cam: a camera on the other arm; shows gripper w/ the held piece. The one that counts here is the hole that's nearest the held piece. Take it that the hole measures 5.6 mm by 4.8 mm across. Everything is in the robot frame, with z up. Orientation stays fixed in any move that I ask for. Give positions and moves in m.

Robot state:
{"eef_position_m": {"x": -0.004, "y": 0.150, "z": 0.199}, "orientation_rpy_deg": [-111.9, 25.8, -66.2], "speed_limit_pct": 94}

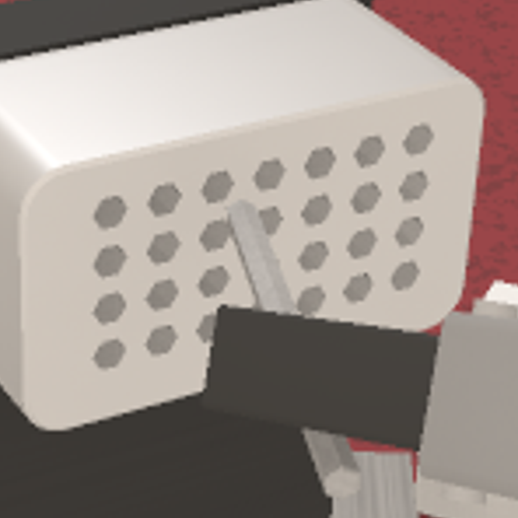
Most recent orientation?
[-111.9, 25.8, -66.2]
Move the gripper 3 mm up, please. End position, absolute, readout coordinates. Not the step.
{"x": -0.004, "y": 0.150, "z": 0.202}
